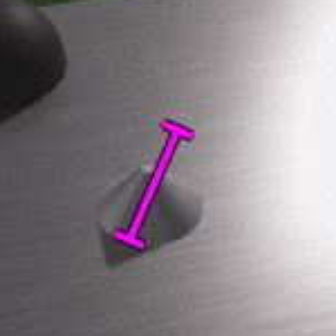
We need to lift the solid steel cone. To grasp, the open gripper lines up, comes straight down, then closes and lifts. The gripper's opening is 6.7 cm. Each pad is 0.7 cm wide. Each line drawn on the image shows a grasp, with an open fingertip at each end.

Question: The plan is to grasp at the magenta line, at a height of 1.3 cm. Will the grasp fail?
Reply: Yes.
